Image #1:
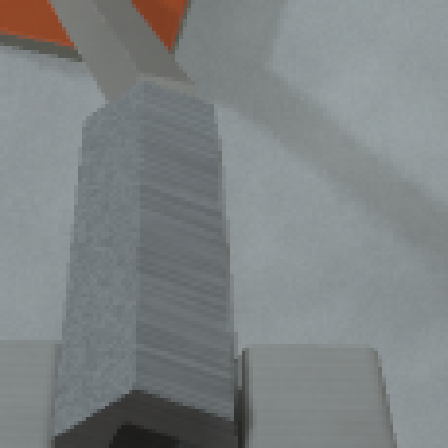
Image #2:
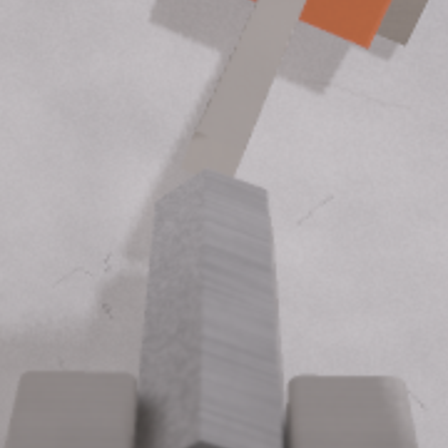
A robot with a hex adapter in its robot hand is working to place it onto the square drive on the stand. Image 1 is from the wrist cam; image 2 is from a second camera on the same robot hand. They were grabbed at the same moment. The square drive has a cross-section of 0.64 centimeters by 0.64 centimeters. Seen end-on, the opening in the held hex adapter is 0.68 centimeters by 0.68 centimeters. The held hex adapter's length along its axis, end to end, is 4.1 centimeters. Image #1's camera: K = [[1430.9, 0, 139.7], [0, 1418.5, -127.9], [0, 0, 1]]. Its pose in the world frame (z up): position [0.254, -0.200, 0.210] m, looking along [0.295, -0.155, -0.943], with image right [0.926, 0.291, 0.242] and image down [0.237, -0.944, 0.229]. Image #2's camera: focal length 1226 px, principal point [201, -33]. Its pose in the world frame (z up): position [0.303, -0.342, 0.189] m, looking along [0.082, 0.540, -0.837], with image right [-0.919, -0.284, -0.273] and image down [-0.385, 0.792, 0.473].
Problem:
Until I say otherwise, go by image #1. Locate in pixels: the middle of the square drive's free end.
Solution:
[159, 107]
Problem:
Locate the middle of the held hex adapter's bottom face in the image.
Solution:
[154, 143]
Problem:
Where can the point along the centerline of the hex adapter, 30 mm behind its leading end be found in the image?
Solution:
[151, 357]
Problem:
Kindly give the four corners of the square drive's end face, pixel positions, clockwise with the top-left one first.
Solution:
[139, 73], [196, 85], [178, 141], [121, 130]
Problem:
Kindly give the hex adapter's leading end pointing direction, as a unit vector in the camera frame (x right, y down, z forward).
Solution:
[0.02, -0.37, 0.93]
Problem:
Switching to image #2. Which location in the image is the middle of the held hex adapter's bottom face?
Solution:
[215, 221]
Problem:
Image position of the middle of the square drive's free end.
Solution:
[212, 160]
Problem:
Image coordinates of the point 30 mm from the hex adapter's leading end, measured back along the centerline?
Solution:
[213, 409]
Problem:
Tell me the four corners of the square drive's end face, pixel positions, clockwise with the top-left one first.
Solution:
[194, 130], [244, 151], [228, 189], [180, 168]
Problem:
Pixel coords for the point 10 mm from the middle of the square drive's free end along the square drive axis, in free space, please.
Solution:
[188, 214]
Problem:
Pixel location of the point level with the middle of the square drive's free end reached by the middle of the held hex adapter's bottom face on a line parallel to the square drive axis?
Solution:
[236, 168]
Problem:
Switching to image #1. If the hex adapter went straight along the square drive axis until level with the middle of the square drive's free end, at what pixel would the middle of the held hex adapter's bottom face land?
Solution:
[130, 104]
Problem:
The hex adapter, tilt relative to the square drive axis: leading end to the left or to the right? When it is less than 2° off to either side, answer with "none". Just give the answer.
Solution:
right
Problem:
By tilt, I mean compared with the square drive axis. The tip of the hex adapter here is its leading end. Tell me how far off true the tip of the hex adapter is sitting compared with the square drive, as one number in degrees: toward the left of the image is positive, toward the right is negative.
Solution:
-14.8°
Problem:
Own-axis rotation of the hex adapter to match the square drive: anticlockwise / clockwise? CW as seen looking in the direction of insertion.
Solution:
anticlockwise
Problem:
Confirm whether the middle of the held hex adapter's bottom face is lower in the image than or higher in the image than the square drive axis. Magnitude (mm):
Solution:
higher, 0.6 mm
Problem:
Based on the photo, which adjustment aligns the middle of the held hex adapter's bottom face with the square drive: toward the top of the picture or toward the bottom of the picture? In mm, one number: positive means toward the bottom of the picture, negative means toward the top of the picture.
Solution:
0.6
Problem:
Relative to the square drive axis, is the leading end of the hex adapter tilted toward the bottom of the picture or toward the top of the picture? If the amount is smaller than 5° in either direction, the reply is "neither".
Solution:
up
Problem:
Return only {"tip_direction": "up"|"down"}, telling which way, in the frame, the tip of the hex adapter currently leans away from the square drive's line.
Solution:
{"tip_direction": "up"}
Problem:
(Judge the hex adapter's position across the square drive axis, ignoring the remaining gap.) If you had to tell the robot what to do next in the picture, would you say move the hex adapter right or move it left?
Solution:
I'd say move it right.
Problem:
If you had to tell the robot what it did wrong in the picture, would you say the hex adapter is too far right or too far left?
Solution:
I'd say it's too far left.
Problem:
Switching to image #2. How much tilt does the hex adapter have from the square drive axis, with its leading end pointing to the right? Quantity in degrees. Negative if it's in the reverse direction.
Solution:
-11.6
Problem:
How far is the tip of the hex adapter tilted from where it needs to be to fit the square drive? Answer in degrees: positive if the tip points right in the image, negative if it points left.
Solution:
-11.6°
